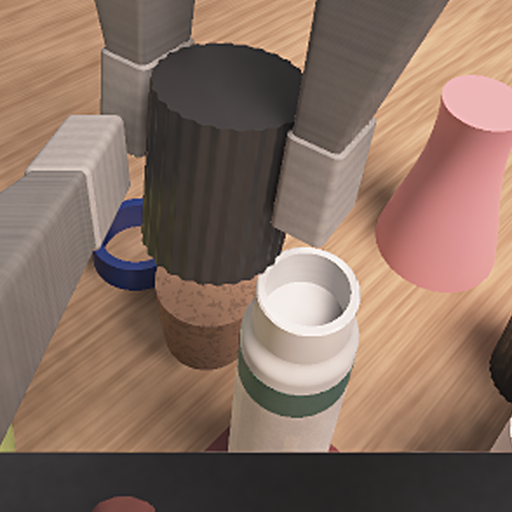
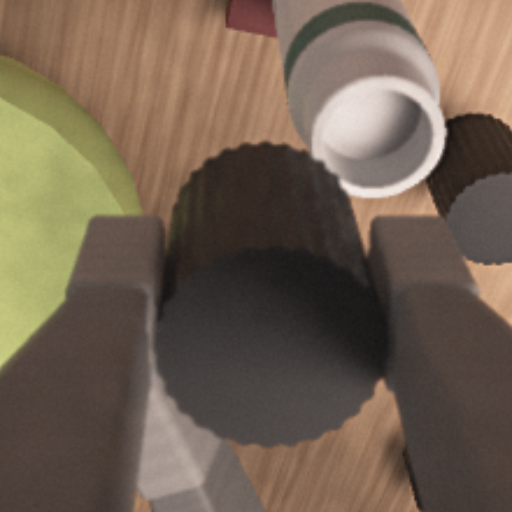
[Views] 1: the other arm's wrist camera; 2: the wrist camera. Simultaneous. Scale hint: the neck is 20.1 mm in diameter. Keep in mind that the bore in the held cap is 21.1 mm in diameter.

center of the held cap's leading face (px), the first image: (214, 231)
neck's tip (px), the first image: (308, 288)
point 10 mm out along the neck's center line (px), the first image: (315, 255)
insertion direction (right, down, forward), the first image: [-0.13, 0.77, 0.63]
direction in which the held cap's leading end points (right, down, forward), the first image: [-0.18, 0.83, 0.53]
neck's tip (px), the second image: (377, 140)
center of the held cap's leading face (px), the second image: (262, 227)
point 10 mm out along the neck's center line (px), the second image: (388, 173)
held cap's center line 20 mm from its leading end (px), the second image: (267, 297)
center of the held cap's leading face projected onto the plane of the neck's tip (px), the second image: (259, 183)
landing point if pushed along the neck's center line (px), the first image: (212, 272)

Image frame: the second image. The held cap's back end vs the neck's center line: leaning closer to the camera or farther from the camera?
closer

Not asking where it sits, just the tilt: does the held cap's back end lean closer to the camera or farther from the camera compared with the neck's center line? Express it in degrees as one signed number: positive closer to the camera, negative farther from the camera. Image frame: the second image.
+7

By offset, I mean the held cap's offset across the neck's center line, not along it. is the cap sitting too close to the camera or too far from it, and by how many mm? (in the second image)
too far from the camera, 3.5 mm

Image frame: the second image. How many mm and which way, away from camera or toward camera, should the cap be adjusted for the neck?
3.5 mm toward the camera.

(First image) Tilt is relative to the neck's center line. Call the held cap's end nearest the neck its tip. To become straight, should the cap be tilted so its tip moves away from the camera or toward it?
It should be tilted so its tip moves away from the camera.

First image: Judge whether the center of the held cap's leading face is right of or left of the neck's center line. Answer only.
left

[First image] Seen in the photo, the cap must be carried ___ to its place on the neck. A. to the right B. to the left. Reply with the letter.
A
